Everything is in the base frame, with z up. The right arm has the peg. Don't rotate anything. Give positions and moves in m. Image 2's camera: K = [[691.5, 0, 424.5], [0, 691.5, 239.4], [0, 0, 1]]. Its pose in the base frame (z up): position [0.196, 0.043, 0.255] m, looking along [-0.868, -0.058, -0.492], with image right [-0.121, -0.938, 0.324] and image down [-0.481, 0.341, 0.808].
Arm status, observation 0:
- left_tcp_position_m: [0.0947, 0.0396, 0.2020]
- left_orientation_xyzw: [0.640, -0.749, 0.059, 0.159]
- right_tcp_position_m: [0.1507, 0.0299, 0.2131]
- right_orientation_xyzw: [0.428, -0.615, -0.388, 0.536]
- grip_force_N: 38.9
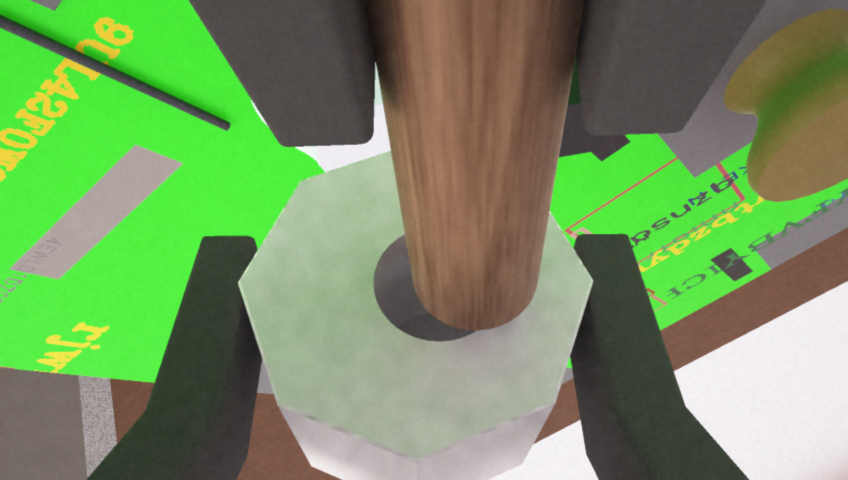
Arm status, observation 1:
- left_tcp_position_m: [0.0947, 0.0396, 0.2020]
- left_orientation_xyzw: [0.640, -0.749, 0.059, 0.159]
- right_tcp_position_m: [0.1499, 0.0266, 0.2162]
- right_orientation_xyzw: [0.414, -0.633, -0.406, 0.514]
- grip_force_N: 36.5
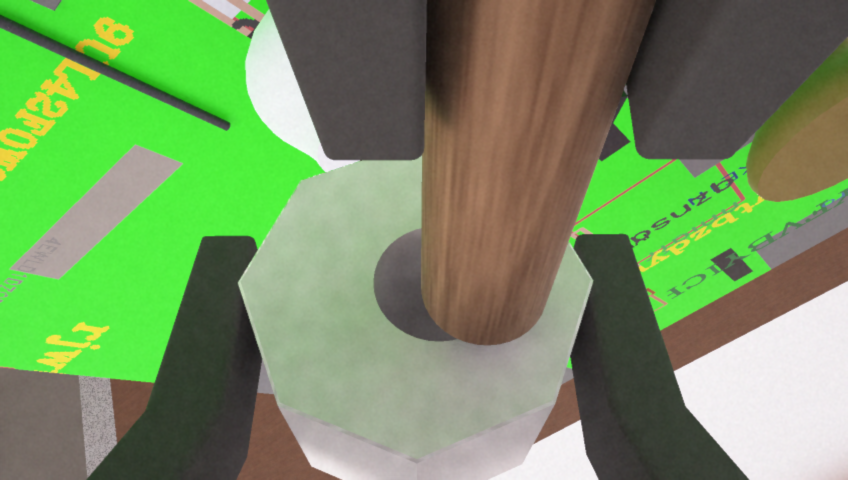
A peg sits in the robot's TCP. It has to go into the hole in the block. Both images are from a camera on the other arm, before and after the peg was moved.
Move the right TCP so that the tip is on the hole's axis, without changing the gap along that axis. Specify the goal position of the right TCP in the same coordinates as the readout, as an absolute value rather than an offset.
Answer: [0.1506, 0.0319, 0.2124]
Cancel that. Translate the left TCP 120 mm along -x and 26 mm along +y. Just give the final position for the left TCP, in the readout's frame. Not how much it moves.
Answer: [-0.0253, 0.0656, 0.2020]
